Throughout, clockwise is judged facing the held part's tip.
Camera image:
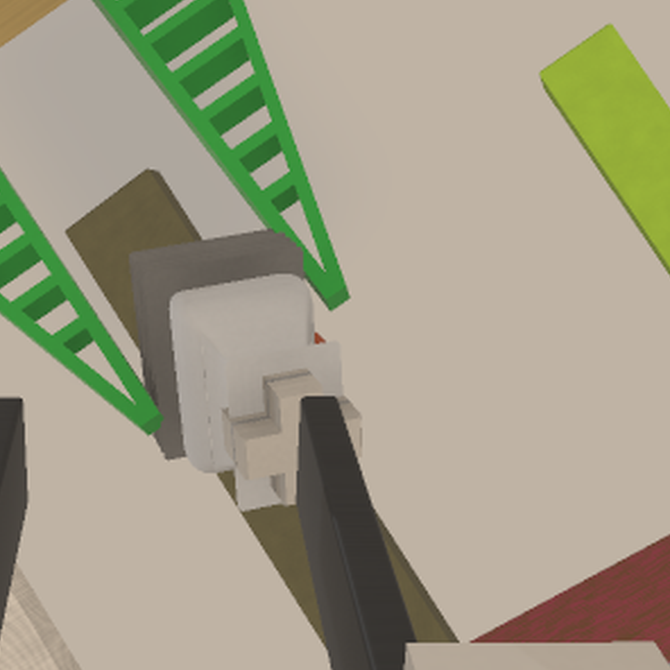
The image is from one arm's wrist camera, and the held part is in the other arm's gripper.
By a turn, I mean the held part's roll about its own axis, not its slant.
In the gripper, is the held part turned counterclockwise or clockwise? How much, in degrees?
clockwise, 26 deg
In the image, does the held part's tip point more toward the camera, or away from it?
toward
